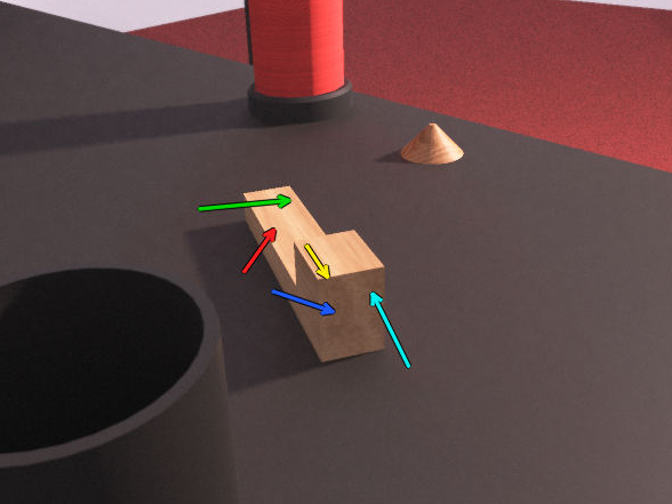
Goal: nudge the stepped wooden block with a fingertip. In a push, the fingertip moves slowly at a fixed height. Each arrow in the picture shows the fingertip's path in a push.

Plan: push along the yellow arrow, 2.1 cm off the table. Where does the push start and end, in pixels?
From (306, 245) to (327, 276)

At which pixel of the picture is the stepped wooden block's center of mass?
(310, 262)

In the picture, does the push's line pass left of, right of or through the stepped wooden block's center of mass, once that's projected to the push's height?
Through it

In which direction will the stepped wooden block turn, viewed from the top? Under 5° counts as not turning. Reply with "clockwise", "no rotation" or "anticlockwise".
no rotation
